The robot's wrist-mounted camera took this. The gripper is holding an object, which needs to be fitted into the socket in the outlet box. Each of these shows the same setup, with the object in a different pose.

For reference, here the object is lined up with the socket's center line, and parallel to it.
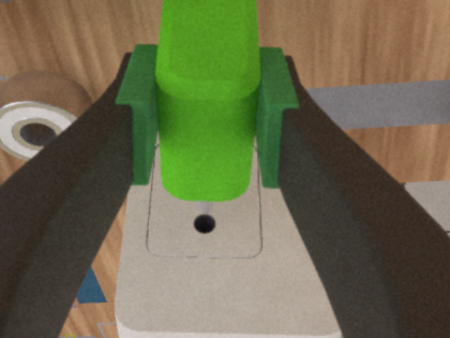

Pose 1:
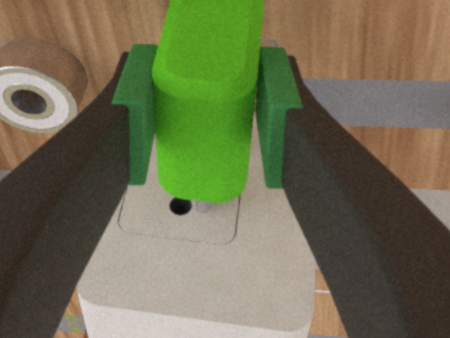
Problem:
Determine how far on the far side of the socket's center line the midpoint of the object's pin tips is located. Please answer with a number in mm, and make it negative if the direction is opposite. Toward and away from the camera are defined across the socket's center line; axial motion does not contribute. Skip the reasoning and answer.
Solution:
-0.8
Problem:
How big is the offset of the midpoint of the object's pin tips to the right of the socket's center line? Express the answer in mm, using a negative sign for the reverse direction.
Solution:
6.0
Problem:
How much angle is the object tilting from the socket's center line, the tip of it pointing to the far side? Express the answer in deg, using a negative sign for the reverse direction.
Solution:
0.0
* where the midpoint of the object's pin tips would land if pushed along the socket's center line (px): (207, 179)

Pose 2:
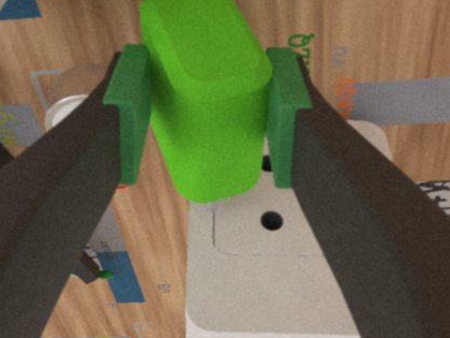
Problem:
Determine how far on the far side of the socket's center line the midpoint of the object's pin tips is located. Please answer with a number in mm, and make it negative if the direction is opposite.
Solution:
0.7
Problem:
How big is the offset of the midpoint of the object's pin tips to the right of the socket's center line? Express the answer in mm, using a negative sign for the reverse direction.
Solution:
-19.6
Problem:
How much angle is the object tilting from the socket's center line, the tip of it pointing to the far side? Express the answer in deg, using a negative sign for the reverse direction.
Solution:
0.0
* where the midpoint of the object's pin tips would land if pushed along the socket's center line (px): (200, 182)

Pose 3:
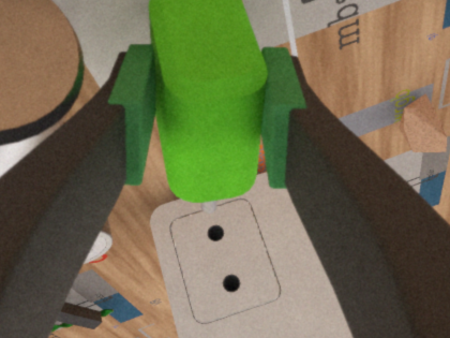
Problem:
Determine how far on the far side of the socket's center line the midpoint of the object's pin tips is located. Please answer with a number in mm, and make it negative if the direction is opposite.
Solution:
-0.1
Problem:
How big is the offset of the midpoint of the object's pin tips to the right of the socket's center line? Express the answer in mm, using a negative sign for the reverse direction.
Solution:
-1.9
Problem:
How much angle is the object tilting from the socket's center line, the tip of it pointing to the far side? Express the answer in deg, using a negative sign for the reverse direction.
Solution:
-8.7
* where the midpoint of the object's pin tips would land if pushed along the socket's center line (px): (218, 258)

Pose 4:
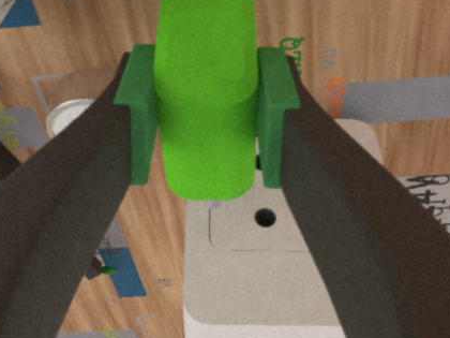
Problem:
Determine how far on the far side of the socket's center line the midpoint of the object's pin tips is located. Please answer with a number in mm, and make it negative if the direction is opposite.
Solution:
-1.6
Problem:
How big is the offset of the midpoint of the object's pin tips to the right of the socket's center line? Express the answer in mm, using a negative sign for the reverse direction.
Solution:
-14.8
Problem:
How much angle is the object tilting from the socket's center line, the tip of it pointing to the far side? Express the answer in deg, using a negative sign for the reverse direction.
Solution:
2.3
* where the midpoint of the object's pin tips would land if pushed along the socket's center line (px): (212, 189)

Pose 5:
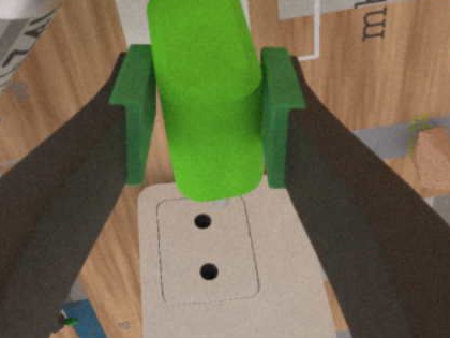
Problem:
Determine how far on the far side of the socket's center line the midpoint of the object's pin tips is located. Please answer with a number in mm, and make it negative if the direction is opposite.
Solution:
-6.2
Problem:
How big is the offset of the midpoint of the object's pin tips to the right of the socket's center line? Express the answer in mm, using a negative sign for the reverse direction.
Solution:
2.3
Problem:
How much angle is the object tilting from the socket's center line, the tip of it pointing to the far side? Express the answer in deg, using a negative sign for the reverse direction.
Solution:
2.9
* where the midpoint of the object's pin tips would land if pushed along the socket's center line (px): (212, 262)

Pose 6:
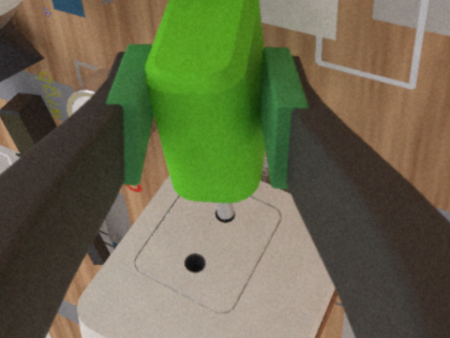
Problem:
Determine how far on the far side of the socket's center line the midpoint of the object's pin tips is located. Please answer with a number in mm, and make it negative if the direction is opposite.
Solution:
2.9
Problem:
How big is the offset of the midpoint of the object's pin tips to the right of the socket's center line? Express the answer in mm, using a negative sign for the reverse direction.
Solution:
4.6
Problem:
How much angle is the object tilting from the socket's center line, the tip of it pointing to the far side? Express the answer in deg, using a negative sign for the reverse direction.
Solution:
-0.1
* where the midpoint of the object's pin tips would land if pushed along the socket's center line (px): (226, 230)

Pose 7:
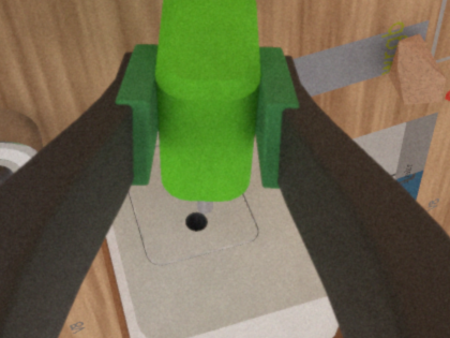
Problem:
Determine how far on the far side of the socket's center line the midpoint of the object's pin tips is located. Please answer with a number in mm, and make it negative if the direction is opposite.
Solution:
0.9
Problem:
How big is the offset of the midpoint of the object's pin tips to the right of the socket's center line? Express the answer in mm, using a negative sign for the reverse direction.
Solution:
5.1
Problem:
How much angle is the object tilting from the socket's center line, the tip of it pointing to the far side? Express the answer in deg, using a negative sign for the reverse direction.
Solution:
2.2
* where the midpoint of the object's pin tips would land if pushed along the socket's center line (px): (204, 192)
